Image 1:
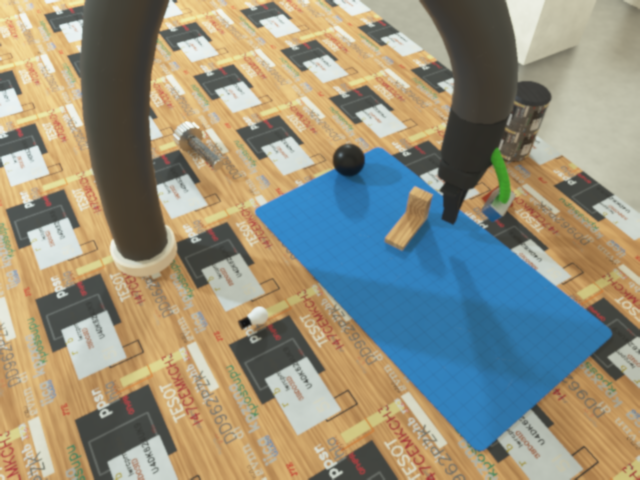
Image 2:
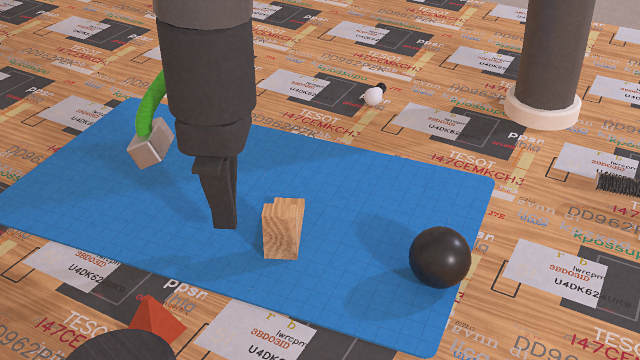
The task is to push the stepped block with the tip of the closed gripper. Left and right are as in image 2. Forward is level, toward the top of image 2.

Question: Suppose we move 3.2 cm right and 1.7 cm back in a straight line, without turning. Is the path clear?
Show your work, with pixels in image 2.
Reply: Path of the gripper's tip: (225, 225) to (258, 238)
Height above the table: 2.7 cm to 2.7 cm
After 2.9 cm, a finger hits the stepped block at (262, 212).
Answer: No.
